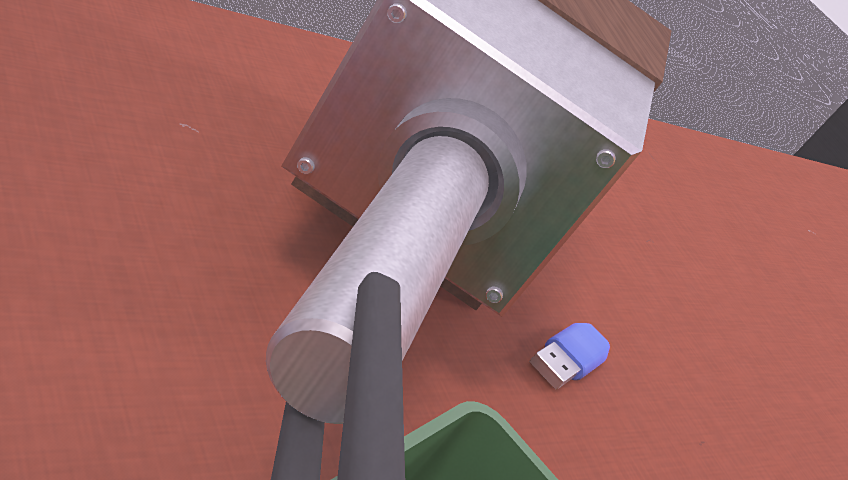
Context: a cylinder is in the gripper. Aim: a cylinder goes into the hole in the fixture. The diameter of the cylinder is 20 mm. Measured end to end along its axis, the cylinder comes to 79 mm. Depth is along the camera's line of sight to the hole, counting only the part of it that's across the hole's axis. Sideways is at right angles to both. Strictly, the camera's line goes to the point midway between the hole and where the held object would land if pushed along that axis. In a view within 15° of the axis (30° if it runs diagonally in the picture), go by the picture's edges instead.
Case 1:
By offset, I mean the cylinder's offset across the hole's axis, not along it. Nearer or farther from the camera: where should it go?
farther

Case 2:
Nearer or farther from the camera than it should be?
nearer

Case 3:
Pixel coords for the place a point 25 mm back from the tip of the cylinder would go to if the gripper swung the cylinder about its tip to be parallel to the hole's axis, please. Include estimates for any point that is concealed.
(416,224)

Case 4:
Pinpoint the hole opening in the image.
(447,181)

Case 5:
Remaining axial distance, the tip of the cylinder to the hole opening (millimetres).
0.2 mm

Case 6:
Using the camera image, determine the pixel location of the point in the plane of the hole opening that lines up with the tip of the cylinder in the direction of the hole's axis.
(446,175)

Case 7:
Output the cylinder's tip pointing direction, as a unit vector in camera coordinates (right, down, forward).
[0.27, -0.46, 0.85]

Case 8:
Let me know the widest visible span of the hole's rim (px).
101

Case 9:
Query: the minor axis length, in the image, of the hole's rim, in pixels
89

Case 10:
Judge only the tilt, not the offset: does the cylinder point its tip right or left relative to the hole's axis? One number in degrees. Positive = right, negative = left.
0

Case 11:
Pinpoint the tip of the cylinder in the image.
(446,175)
